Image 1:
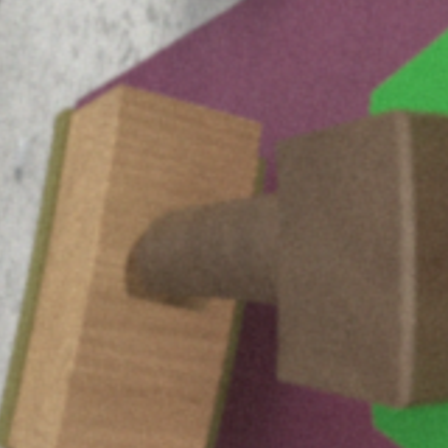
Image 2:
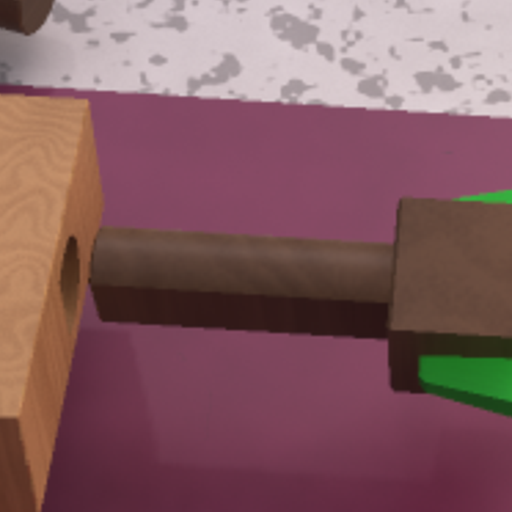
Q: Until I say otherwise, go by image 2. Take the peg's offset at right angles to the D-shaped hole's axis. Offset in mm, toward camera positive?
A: -2.0 mm

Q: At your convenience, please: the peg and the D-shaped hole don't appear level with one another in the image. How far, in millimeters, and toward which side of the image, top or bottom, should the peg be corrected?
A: Toward the bottom, 2.7 mm
